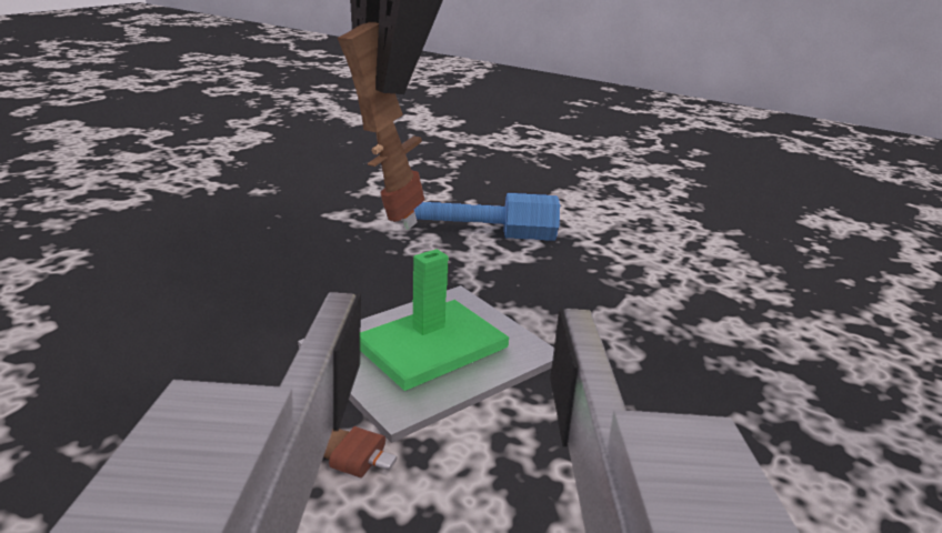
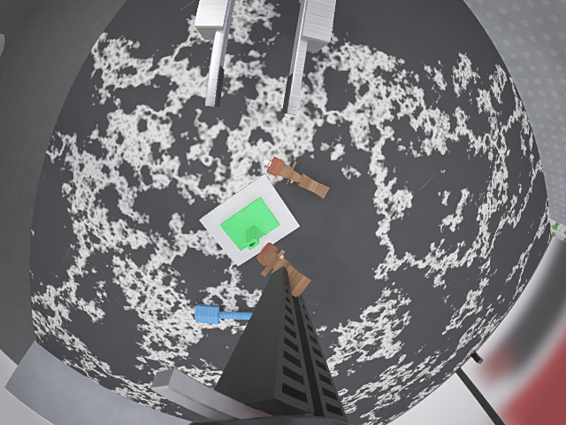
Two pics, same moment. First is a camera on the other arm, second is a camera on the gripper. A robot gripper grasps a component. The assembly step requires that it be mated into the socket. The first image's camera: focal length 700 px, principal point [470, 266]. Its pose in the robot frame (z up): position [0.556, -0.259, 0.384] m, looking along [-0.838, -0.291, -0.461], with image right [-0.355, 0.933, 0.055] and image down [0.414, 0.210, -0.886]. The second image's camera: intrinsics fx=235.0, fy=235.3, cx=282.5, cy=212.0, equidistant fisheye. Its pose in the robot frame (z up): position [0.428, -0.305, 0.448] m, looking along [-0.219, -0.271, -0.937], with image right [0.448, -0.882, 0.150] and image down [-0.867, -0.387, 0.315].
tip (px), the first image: [410, 225]
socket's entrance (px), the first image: [431, 255]
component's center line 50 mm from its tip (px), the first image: [374, 87]
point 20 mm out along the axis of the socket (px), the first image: [432, 202]
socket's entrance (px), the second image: [252, 244]
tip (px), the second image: [262, 249]
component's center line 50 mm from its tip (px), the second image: [287, 274]
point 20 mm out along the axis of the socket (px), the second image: [253, 256]
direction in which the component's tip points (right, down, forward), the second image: [-0.38, -0.16, 0.91]
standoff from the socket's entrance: 12 mm
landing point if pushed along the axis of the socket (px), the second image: [261, 242]
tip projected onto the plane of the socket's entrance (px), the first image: [410, 257]
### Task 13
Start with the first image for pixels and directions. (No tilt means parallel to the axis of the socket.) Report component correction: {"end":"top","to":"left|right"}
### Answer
{"end":"top","to":"right"}
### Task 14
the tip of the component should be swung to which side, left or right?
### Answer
left
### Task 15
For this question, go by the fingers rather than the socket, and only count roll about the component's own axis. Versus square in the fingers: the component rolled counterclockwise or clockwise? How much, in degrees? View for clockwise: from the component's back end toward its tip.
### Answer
Can't tell exactly from this view: somewhere between 11° clockwise and 21° counterclockwise. I'd look again from closer, or from another side.
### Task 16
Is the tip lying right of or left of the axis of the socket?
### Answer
left
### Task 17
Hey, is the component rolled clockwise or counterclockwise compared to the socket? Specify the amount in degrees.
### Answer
Hard to tell from this view: probably between 1° clockwise and 31° counterclockwise. I'd look again from closer, or from another side.
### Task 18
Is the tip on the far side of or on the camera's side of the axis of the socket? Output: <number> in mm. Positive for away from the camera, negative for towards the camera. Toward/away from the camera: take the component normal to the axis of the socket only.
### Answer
-2
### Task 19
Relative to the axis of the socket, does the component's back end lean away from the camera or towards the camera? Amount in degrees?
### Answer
towards, 9°
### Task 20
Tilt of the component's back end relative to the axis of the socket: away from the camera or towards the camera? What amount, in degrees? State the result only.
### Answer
towards, 9°
